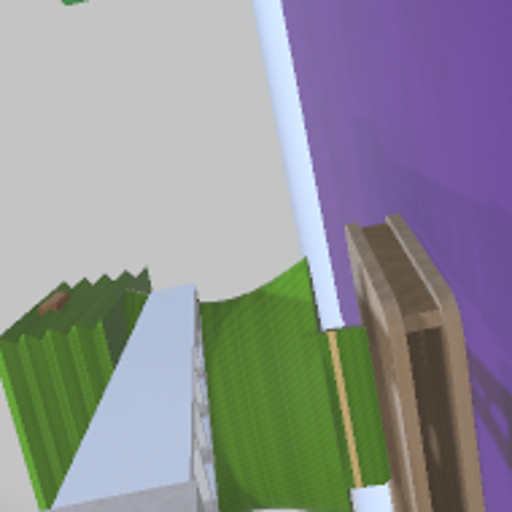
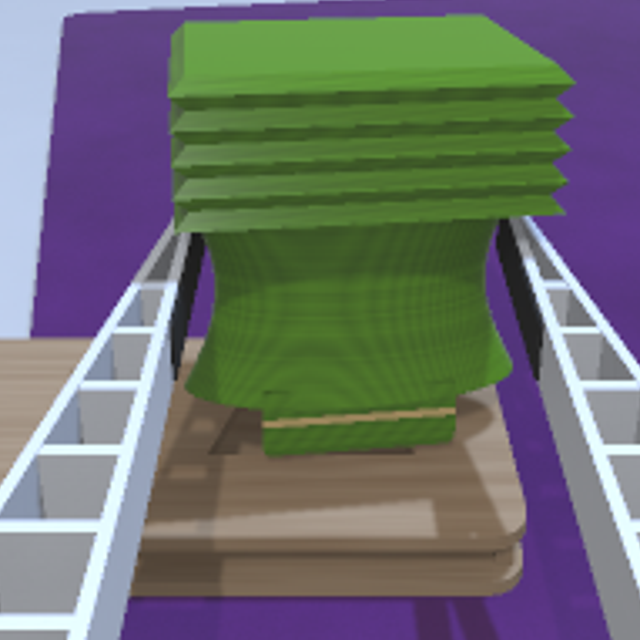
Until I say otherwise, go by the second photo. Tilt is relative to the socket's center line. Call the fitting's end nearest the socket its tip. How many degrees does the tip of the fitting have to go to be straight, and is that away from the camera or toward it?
4°, away from the camera

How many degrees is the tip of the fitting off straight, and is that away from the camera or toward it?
4°, toward the camera

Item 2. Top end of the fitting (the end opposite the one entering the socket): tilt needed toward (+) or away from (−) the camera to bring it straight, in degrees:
4°

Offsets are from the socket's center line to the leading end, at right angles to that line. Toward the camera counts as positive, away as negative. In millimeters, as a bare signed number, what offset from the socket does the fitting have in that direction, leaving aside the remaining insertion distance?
3.0

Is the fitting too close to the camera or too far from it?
Too close

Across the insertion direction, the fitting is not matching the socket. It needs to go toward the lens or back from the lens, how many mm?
Back from the lens, 3.0 mm.

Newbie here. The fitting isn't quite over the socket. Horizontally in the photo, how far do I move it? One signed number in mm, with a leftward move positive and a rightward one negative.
+6.9 mm

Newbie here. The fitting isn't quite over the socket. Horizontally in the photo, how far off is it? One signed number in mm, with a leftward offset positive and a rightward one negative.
-6.9 mm

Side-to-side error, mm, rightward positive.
6.9 mm

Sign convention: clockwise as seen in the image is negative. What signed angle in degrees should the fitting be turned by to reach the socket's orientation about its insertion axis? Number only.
-7

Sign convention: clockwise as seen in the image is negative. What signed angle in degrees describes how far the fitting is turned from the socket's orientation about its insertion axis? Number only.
7
